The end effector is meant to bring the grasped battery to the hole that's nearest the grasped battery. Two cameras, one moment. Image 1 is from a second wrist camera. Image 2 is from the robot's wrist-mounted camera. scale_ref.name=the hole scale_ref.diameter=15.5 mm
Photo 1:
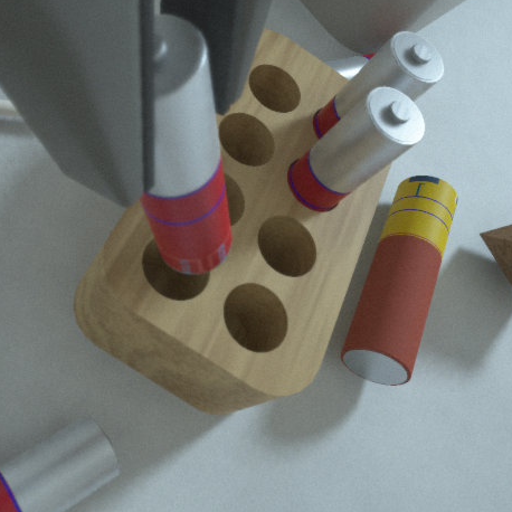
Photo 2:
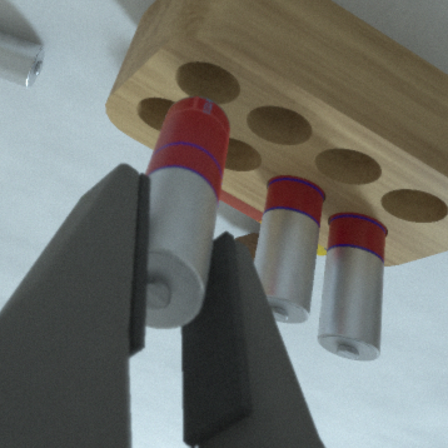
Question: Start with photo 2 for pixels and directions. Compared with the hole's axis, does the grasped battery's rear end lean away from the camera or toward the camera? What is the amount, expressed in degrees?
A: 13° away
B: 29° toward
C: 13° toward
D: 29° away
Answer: B

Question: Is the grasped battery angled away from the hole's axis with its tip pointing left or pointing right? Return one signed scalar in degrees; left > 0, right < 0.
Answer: 1

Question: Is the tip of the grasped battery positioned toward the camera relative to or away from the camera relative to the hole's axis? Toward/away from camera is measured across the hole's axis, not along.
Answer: Toward
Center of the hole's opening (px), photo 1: (176, 265)
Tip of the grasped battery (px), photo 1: (195, 241)
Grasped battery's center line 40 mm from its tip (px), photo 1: (160, 108)
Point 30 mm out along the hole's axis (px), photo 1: (239, 203)
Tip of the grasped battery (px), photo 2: (197, 125)
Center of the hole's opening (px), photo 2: (207, 83)
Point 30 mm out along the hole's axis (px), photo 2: (172, 202)
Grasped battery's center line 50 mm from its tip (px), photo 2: (155, 290)
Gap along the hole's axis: 11.8 mm
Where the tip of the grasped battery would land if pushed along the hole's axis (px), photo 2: (209, 82)
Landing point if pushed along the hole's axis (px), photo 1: (174, 263)

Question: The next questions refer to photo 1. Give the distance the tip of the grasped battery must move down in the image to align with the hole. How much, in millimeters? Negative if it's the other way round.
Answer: 0.5
